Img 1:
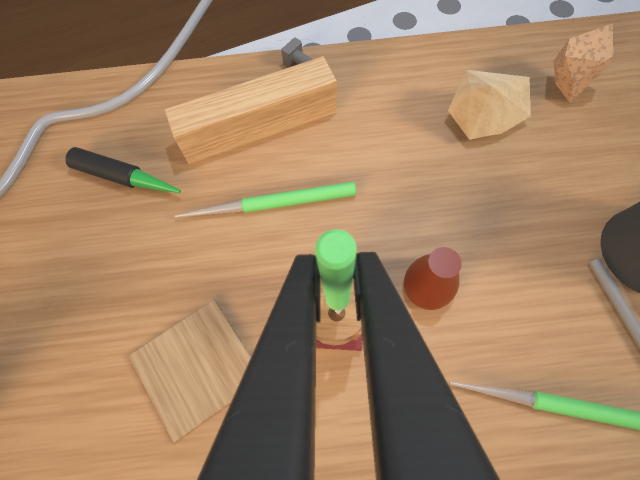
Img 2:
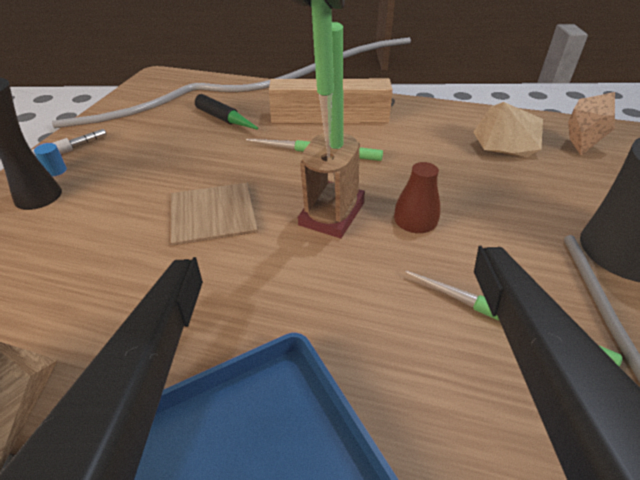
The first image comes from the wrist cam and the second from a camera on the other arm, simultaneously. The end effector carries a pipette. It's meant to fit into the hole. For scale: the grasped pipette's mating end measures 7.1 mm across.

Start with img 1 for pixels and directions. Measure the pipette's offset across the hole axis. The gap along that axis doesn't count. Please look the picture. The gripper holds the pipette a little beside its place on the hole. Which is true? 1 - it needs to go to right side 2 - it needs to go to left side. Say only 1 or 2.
2

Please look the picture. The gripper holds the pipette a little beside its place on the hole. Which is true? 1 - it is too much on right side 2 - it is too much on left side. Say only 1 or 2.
1

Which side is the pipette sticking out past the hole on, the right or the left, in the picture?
right
